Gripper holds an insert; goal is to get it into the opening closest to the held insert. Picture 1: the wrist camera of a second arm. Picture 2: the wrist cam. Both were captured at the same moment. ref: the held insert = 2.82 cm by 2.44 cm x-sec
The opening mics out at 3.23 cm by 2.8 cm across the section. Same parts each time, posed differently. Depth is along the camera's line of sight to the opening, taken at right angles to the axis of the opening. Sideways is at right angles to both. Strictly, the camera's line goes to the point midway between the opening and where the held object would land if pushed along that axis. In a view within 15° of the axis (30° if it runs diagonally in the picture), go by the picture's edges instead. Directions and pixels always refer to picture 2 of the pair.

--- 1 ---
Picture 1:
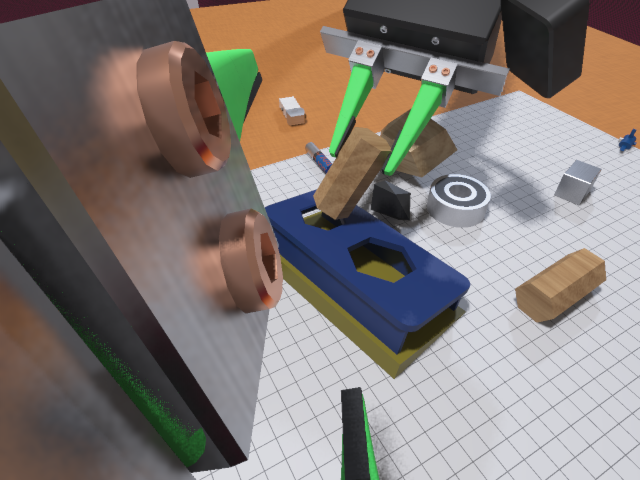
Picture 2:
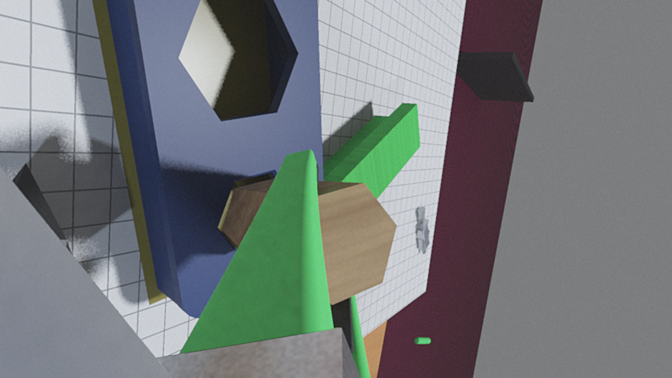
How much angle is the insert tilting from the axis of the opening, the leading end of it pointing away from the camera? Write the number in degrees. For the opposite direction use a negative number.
+20
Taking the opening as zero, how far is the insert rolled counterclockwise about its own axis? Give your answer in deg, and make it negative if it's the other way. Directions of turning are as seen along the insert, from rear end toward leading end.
+1
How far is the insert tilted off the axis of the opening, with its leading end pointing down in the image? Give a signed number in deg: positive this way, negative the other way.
+3
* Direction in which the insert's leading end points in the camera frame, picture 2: [-0.49, -0.04, 0.87]

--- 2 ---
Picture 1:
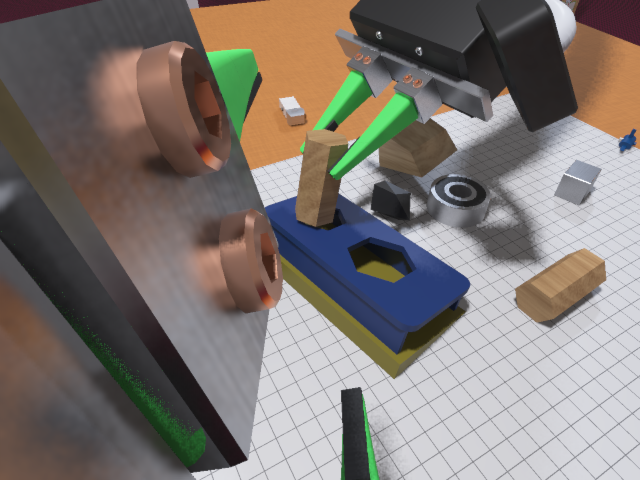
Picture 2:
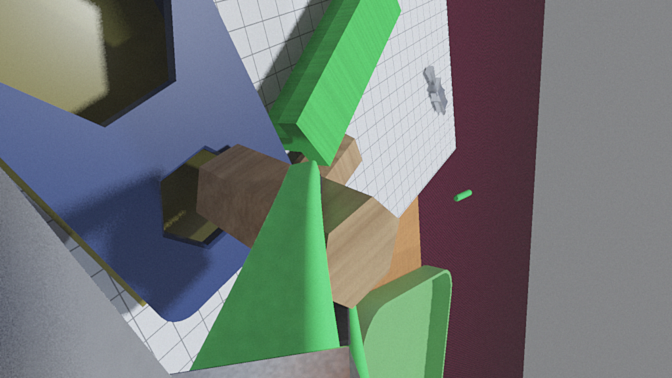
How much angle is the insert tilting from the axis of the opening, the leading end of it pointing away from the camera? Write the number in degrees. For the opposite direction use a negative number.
0
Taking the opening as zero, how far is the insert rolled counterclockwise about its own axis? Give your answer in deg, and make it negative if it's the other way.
-6
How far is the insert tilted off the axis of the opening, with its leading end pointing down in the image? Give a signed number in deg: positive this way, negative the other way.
-3
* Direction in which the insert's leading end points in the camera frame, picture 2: [-0.69, -0.28, 0.67]

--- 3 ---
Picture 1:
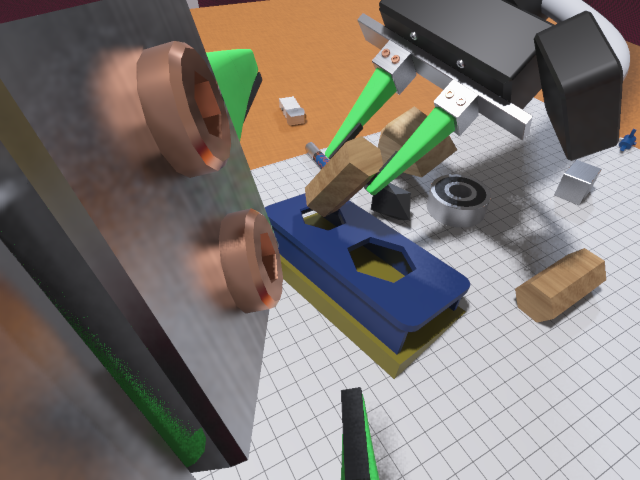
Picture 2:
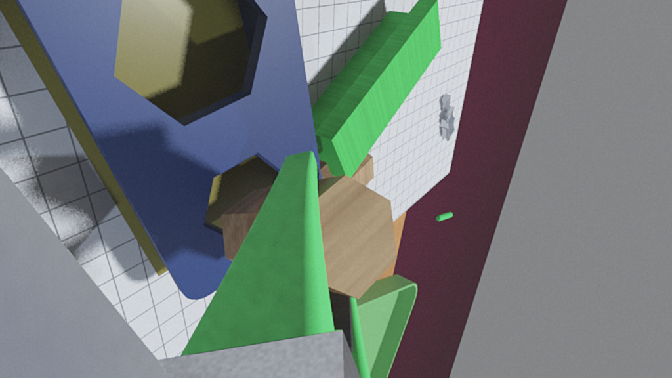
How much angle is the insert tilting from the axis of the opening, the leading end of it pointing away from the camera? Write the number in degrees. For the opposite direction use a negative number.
+30
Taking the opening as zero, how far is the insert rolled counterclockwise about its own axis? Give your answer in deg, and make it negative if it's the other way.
+4
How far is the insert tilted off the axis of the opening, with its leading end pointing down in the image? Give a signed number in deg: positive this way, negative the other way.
+14
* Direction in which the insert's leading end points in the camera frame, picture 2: [-0.52, 0.06, 0.85]

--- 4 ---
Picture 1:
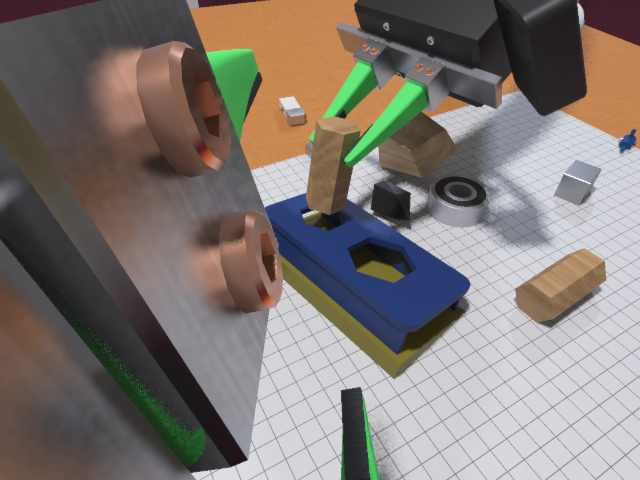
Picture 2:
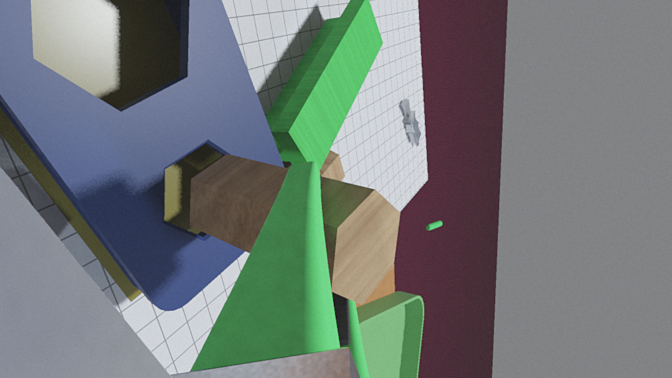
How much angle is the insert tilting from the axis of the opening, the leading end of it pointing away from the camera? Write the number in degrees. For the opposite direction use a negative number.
0
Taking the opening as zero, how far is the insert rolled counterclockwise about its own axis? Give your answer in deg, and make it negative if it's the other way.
0
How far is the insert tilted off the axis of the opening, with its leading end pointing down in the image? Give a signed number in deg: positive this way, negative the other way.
0
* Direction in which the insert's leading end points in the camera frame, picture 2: [-0.75, -0.19, 0.63]

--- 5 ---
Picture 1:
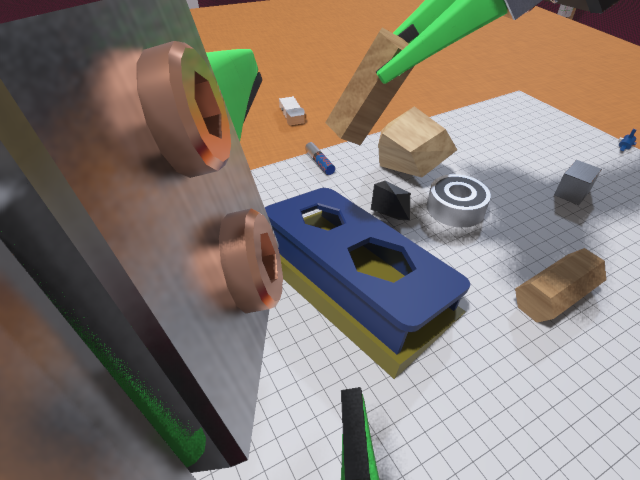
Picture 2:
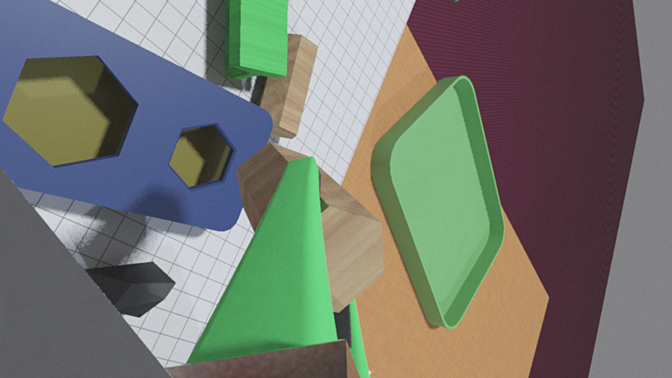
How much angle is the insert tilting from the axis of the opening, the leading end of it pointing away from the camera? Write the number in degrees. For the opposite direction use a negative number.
+17
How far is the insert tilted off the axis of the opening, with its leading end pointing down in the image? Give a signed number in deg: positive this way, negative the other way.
-13
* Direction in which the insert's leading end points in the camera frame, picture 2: [-0.35, -0.34, 0.87]

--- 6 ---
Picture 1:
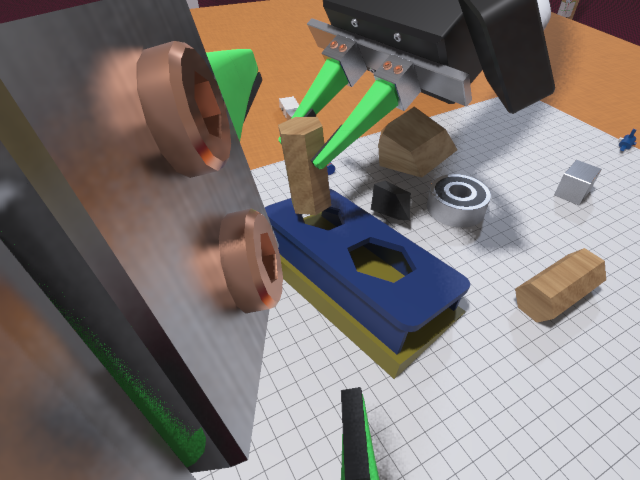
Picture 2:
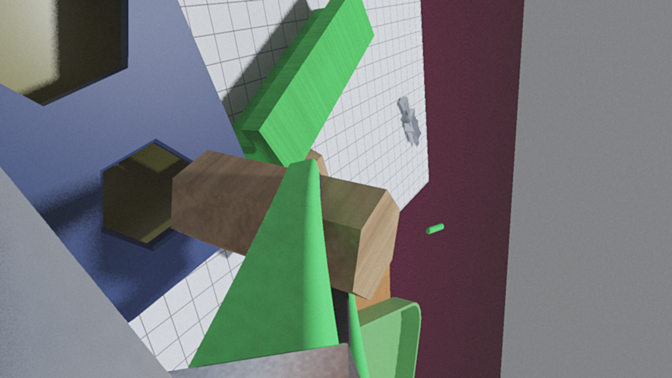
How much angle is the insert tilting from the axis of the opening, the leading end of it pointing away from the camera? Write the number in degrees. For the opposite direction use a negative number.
-13
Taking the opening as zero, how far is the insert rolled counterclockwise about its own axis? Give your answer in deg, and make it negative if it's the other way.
0
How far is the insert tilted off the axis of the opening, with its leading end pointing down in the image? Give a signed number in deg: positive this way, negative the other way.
+6
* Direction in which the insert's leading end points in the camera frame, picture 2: [-0.87, -0.20, 0.44]
